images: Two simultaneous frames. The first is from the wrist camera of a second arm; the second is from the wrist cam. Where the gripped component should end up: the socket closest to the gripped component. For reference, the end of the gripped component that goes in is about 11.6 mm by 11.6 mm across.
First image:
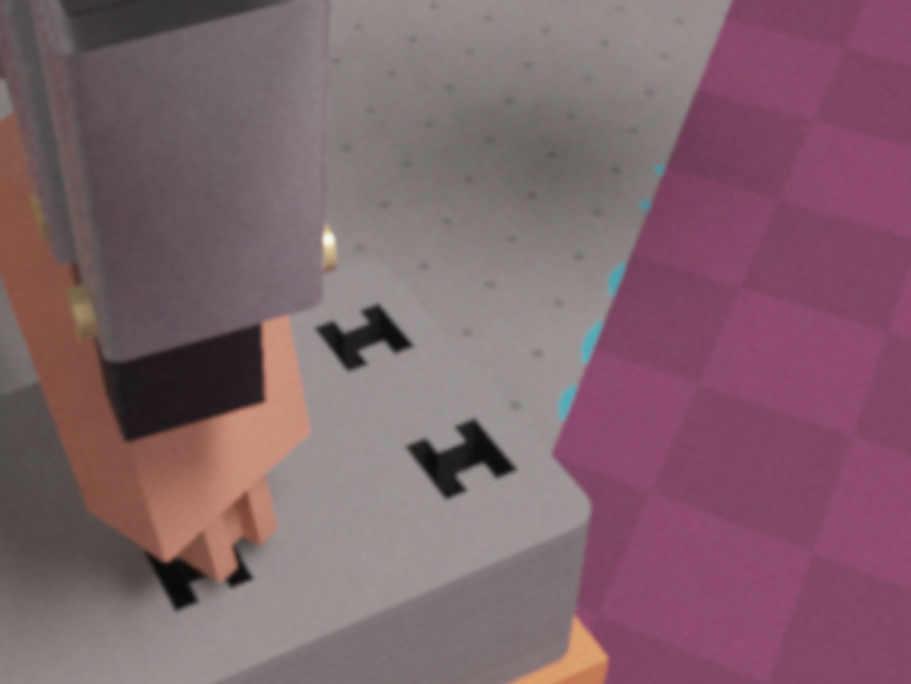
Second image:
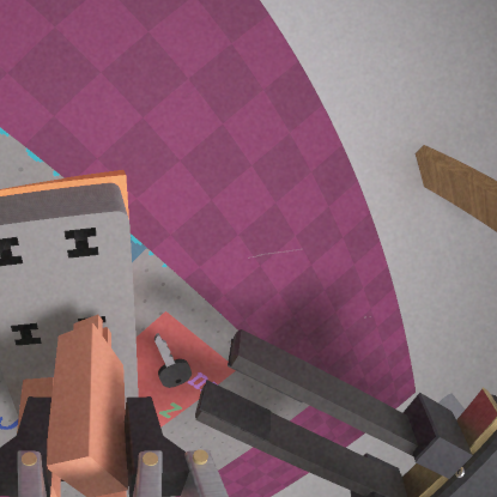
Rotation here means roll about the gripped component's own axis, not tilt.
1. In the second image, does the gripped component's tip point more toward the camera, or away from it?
away
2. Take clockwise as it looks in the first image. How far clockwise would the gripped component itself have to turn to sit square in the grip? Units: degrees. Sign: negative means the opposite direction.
28.3
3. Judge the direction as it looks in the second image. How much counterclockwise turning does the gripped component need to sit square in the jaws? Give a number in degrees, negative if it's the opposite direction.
-28.3
